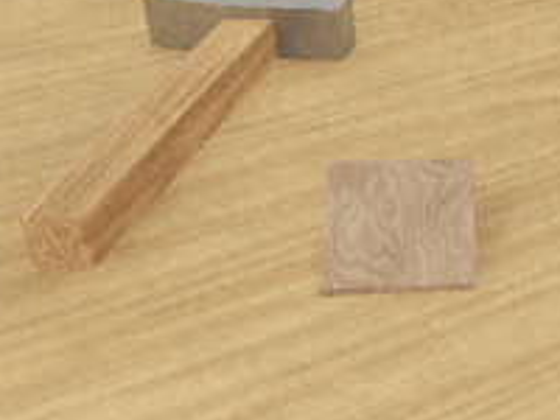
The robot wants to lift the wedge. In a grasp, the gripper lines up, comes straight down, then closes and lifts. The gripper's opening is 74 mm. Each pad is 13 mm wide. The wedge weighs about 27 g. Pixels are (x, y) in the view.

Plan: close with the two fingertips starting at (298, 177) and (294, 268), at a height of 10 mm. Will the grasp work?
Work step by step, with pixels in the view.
Way in: clear.
Between the pads: nothing. They close 3 mm to the side of it.
Answer: No
